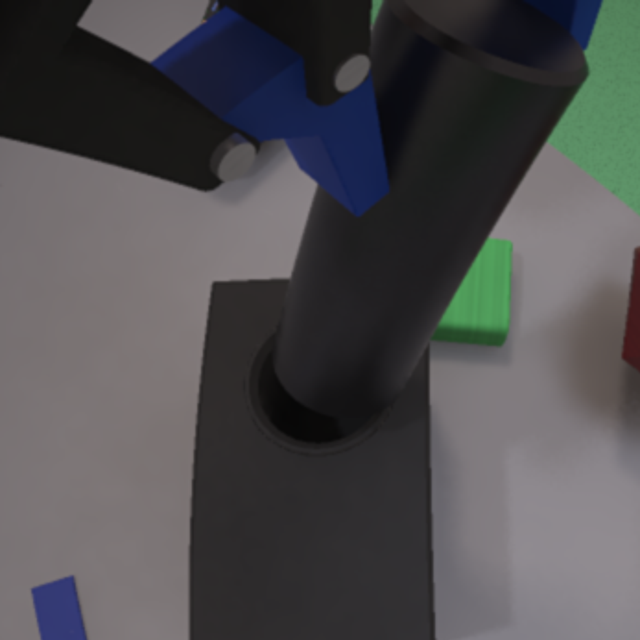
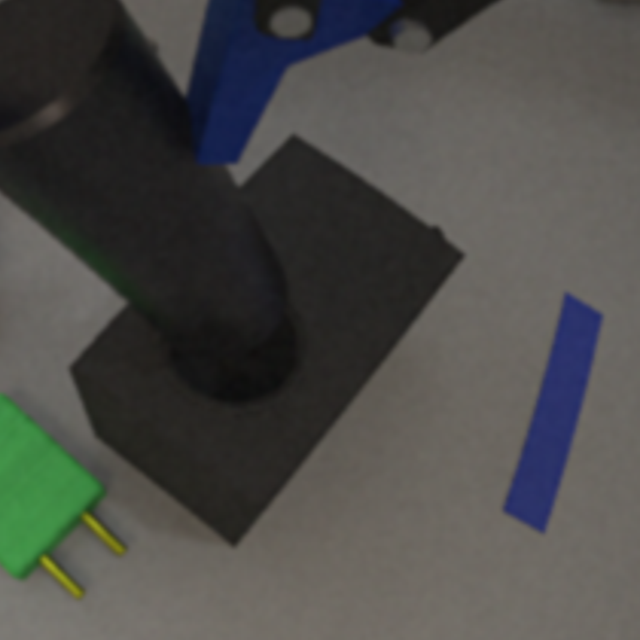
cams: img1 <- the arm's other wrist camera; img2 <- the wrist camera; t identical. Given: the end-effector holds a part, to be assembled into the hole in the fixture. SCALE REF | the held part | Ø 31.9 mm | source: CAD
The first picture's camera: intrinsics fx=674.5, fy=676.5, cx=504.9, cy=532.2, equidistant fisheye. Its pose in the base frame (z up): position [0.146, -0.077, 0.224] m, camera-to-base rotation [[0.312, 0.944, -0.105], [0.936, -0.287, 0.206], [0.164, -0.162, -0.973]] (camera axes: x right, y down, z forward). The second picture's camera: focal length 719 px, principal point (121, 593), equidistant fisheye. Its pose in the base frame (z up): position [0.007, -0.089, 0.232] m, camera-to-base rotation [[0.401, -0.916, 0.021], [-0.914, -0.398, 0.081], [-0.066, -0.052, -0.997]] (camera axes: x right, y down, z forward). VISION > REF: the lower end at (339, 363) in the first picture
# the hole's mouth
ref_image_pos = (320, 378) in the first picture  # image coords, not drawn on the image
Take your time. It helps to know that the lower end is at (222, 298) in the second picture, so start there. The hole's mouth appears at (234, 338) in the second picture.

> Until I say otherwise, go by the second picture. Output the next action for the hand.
Tilt the part's top 21.1 degrees to the right and 4.8 degrees further from the camera, pivoting on its lower end. Shift the part 4 mm to the right and 4 mm nearer to the camera. Then push it straight in.
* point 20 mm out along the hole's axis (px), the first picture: (311, 344)
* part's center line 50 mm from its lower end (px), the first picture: (407, 198)
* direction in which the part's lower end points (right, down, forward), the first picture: [-0.42, 0.39, 0.82]
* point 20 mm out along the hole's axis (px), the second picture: (241, 303)
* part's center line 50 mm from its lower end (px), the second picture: (131, 185)
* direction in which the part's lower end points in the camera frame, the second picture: [0.43, 0.04, 0.90]
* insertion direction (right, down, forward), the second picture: [0.07, 0.05, 1.00]
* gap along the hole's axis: 13 mm
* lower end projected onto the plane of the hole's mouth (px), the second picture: (218, 321)
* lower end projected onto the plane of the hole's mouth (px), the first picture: (342, 383)
